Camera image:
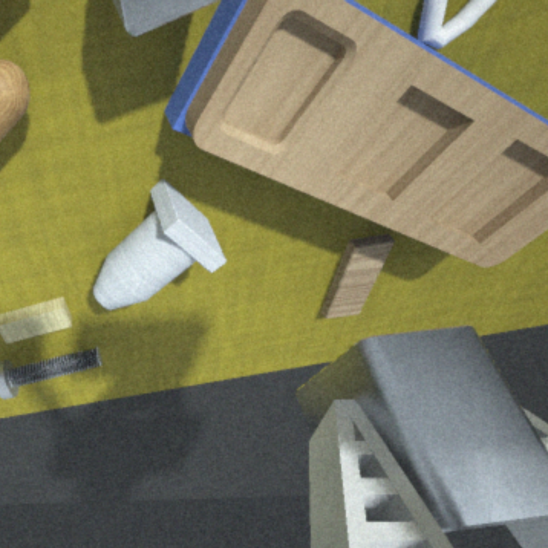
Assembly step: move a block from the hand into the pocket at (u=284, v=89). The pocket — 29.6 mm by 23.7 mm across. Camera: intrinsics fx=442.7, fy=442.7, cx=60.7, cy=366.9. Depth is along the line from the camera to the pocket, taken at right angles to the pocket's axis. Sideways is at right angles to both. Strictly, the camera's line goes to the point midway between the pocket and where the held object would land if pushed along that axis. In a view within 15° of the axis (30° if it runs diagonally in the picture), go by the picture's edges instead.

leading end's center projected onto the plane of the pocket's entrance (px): (248, 167)

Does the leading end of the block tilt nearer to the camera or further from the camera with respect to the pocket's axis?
nearer
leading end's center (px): (372, 362)
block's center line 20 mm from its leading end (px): (415, 453)

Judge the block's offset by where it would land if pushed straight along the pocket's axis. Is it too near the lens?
No

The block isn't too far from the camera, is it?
Yes, it is.
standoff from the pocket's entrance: 87.8 mm
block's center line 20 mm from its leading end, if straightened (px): (424, 443)

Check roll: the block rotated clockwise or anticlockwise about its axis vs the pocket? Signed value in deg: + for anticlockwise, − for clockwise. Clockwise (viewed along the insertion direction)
22.6

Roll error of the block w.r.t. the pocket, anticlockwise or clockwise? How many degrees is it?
22.6° anticlockwise
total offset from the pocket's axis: 24.1 mm
